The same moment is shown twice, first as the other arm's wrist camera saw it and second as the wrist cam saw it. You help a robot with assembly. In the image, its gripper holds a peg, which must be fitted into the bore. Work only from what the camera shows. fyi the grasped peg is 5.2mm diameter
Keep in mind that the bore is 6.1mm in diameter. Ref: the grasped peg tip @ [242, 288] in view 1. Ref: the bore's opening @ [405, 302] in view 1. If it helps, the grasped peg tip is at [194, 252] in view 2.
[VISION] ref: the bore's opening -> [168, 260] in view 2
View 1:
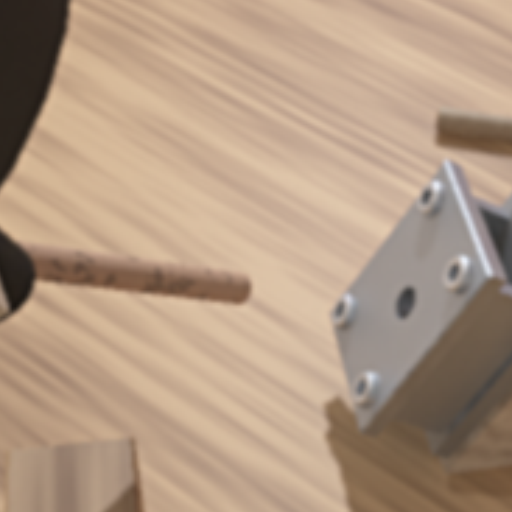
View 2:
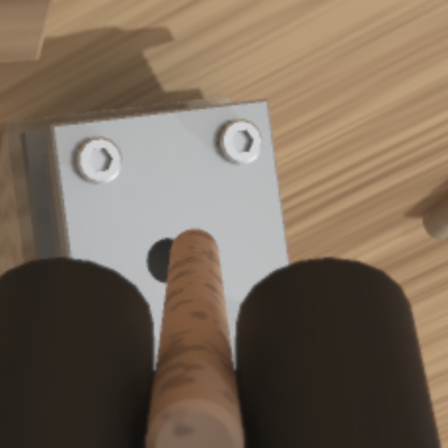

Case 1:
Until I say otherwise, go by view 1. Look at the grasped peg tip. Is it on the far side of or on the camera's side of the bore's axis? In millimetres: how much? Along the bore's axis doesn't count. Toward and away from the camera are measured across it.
4.3 mm to the camera's side
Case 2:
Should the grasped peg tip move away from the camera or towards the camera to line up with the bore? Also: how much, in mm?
4.3 mm away
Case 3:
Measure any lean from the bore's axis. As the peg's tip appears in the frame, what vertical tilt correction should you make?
Tip tilted down
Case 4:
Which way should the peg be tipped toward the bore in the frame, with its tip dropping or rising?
dropping
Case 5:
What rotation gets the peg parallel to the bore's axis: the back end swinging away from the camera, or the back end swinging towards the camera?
Away
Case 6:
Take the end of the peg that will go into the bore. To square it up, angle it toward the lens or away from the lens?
Toward the lens
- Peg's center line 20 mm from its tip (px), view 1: [145, 276]
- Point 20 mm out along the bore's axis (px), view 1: [308, 268]
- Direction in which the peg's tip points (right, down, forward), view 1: [0.64, 0.06, 0.77]
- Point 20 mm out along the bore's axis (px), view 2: [221, 265]
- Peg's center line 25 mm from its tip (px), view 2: [194, 293]
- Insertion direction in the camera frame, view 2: [-0.34, 0.06, 0.94]
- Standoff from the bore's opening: 32.1 mm
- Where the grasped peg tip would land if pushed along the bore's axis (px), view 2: [113, 246]
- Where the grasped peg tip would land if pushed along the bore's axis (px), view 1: [404, 343]
